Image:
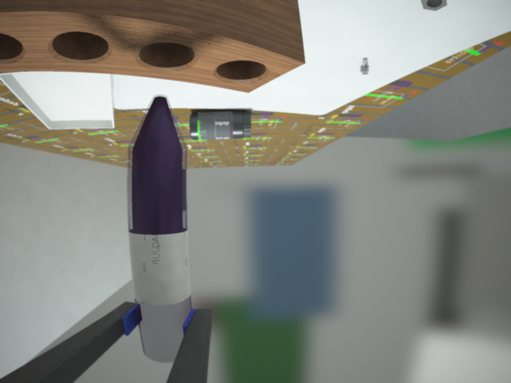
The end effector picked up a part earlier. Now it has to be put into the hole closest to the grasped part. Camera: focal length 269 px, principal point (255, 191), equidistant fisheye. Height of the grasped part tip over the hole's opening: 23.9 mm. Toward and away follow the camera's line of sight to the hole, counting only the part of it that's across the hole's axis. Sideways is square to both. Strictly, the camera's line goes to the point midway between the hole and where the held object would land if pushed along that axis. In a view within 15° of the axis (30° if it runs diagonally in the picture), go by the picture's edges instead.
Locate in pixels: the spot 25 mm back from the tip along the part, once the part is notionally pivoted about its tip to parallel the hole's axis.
(158, 147)

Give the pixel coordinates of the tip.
(160, 96)

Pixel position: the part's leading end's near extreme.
(160, 94)

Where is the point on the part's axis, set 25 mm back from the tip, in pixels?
(157, 147)

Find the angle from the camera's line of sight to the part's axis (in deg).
70

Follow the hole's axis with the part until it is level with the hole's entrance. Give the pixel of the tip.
(163, 54)

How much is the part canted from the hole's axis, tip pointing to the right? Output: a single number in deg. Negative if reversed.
1

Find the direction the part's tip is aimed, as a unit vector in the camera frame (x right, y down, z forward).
[-0.01, -1.00, 0.00]

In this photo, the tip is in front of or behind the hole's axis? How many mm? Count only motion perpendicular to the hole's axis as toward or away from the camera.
4.7 mm in front

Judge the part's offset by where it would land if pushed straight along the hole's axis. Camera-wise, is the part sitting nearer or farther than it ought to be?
nearer

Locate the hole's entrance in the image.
(166, 58)
